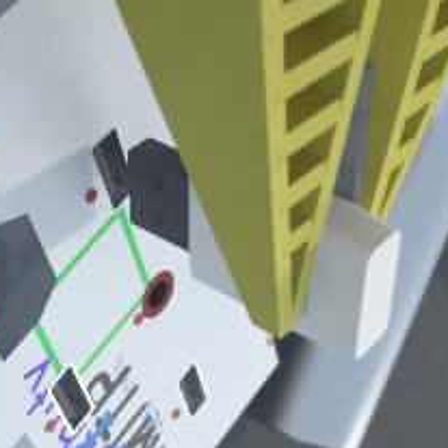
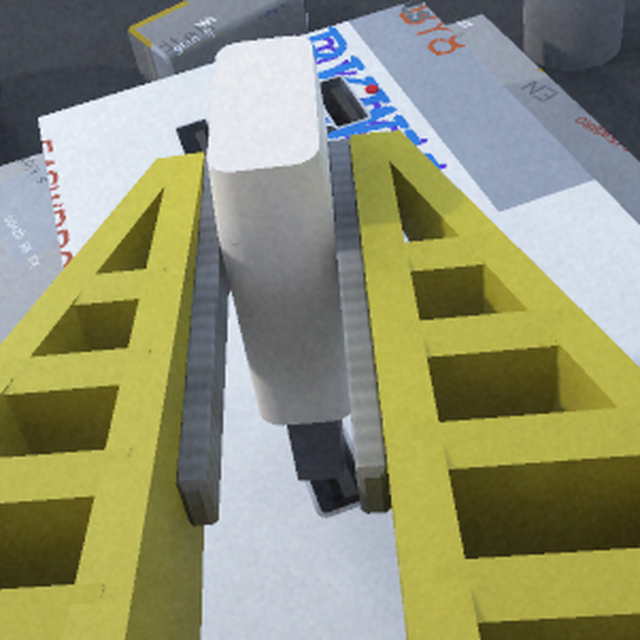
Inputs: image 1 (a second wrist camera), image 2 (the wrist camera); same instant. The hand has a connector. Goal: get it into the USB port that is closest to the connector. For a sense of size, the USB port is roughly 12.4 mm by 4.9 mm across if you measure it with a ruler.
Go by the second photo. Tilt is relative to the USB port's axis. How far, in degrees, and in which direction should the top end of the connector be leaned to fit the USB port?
2° to the left
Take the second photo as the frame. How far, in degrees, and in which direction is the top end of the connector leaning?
2° to the right
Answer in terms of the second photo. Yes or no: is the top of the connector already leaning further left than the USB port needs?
no
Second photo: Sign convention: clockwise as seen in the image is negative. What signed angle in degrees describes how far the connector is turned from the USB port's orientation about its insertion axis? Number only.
-16
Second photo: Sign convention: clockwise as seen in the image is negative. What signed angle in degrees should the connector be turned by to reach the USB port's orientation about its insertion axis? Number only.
16
